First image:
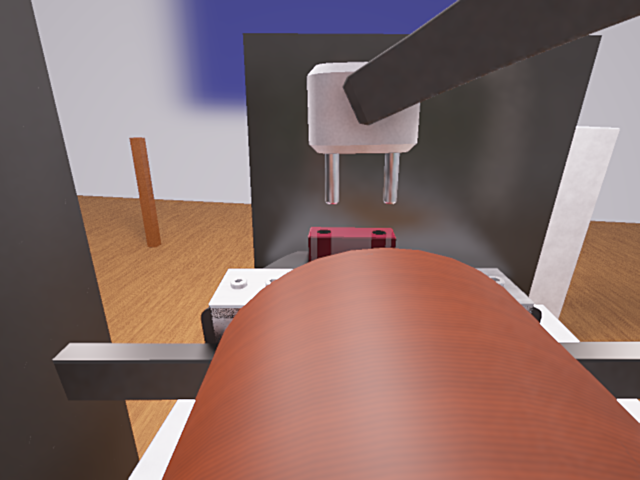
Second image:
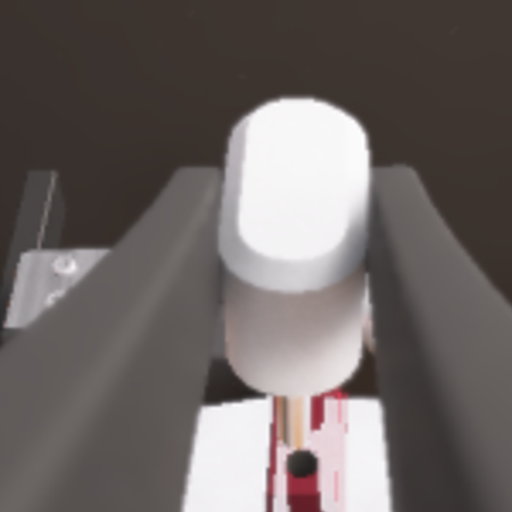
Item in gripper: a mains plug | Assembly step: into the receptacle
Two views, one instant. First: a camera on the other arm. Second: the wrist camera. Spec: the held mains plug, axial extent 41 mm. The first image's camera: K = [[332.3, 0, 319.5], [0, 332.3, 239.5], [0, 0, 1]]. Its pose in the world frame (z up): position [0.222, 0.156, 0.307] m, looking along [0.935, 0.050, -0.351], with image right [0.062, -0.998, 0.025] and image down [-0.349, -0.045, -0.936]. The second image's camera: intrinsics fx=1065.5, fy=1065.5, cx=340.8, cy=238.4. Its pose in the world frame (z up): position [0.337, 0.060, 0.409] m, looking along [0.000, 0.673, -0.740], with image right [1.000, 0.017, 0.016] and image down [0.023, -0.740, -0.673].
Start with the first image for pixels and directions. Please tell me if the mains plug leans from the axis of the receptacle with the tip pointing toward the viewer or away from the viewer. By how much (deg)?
Toward, 1 deg

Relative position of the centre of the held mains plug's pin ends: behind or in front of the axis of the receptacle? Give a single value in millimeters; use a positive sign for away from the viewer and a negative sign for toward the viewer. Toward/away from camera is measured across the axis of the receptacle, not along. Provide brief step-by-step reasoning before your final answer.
The first image: tip at (360, 202), receptacle at (351, 232)
The second image: tip at (296, 382), receptacle at (305, 410)
Let g be the gap along the axis, d the offset away from the first image's camera, and s the offset to the right in the first image
s ≈ 2.8 mm
In the first image it looks 9.9 mm out along the axis: 0.94 g + 0.33 d = 9.9
In the second image it looks -1.1 mm across the axis (right is positive): 0.99 d - 0.11 s = -1.1
Solving: g = 10.8 mm, d = -0.8 mm
=> -0.8
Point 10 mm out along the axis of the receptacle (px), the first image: (352, 204)
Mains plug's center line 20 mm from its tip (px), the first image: (362, 139)
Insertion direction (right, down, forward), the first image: [0.01, 0.93, 0.36]
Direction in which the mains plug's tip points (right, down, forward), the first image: [0.02, 0.94, 0.34]
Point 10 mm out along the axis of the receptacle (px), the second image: (303, 370)
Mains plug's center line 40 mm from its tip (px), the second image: (295, 177)
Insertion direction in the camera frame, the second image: [-0.01, 0.70, 0.72]
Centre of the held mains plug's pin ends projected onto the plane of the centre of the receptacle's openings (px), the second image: (298, 425)
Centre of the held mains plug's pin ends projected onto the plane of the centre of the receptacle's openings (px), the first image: (359, 233)

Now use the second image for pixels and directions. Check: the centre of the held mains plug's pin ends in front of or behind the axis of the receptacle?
In front

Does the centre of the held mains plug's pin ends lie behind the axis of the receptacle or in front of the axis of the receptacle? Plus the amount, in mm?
In front, 2.7 mm
